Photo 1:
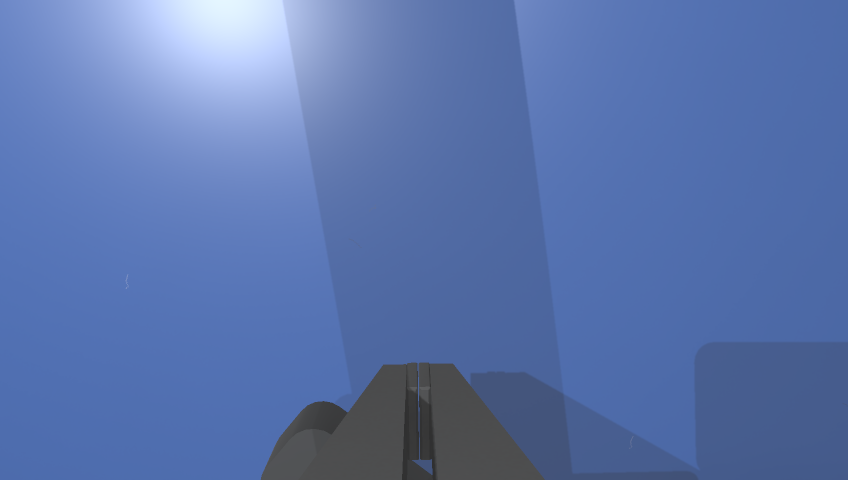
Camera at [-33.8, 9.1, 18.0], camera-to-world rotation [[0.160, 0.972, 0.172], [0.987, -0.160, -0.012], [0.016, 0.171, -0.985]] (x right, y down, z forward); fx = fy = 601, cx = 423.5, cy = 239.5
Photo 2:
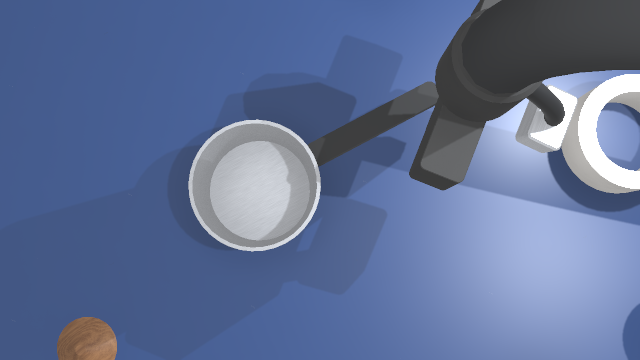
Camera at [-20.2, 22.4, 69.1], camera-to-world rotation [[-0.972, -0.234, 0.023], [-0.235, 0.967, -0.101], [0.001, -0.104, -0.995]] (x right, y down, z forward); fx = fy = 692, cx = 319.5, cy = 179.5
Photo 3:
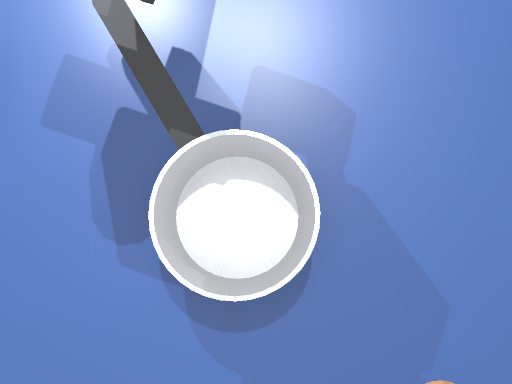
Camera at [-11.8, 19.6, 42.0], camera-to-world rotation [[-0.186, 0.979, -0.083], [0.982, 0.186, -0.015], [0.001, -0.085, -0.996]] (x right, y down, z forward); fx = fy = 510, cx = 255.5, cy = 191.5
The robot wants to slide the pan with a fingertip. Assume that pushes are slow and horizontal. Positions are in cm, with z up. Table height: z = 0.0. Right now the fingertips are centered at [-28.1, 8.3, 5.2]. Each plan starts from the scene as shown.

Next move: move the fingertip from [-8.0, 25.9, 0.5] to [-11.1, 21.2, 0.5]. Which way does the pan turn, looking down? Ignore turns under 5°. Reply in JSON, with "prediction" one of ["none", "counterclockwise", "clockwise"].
{"prediction": "none"}

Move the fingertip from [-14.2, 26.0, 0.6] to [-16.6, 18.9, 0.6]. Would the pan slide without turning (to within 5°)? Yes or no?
No

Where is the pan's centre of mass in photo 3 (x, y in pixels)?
[229, 205]
